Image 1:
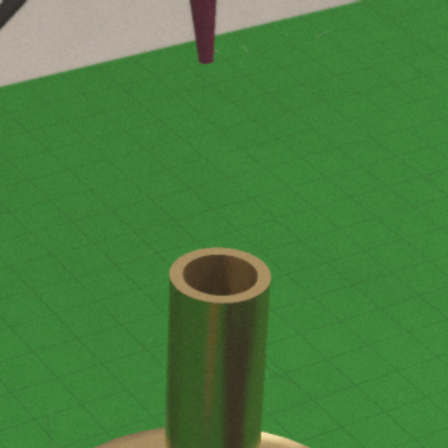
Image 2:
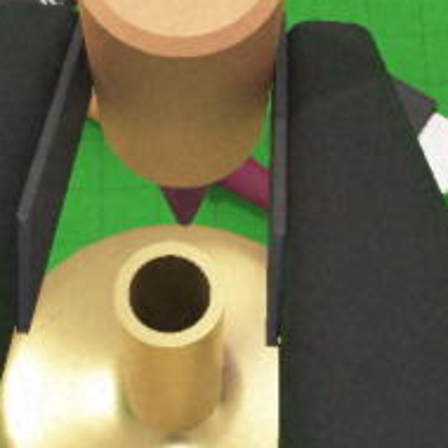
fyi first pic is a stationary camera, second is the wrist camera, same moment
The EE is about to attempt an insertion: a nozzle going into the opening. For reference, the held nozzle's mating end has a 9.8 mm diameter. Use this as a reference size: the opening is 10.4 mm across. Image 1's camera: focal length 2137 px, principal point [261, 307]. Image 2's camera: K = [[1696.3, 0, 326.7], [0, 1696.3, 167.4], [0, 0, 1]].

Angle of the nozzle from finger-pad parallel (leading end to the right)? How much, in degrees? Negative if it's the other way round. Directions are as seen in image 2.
-1
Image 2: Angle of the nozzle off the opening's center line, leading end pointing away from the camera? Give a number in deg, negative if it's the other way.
+9
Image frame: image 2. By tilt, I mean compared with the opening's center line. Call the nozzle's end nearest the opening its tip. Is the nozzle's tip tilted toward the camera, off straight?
No.
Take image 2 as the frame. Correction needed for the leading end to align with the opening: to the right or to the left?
left
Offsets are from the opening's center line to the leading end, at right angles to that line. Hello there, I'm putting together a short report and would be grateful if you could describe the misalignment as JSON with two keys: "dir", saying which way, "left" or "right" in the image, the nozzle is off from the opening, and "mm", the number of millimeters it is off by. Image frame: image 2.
{"dir": "right", "mm": 2}
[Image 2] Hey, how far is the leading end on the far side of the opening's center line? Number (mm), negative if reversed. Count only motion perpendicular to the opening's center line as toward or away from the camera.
-3
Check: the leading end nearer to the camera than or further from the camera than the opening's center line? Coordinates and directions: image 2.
nearer
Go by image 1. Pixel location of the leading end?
[206, 61]
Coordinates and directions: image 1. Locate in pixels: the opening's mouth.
[220, 274]
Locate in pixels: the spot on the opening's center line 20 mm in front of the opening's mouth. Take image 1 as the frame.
[226, 148]
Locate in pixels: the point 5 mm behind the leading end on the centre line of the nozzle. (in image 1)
[204, 24]
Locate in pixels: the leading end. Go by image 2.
[184, 217]
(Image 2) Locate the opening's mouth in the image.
[169, 293]
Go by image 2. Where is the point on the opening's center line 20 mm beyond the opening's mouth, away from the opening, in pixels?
[167, 236]
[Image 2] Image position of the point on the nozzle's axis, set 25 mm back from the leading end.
[183, 159]
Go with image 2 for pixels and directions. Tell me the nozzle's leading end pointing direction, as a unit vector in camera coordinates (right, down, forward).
[-0.08, 0.25, 0.97]
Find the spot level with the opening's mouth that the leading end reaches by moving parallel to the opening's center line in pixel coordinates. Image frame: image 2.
[186, 312]
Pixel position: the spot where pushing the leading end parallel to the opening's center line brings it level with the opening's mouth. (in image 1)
[198, 270]
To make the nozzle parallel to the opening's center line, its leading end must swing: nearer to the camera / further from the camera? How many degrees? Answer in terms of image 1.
8 deg further
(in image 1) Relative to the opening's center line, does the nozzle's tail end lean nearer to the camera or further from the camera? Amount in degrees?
8 deg further
